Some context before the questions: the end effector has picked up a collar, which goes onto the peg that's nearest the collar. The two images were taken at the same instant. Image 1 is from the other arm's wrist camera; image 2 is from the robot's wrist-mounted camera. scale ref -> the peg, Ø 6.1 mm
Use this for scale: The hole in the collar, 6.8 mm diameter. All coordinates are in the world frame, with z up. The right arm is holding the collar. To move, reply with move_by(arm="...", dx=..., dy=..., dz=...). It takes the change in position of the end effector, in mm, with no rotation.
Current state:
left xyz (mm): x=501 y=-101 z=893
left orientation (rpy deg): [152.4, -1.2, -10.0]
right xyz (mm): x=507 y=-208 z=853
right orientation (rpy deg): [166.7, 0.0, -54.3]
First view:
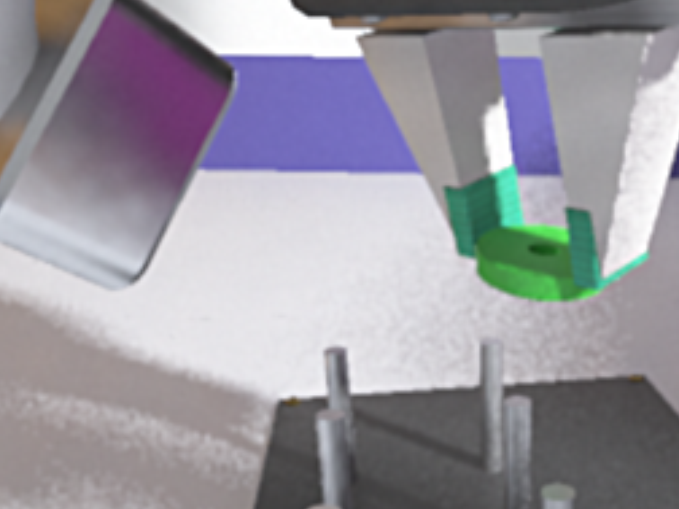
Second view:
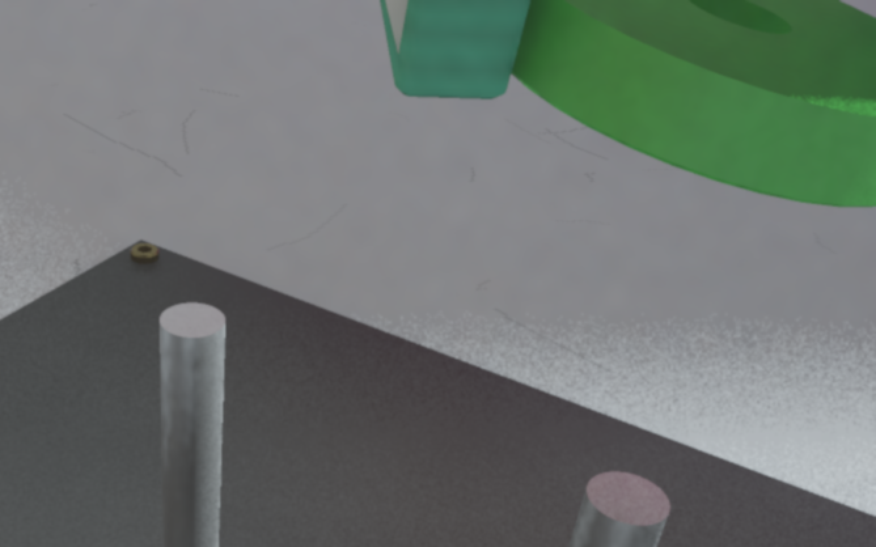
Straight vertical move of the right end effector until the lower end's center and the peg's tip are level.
move_by(arm="right", dx=0, dy=0, dz=-28)
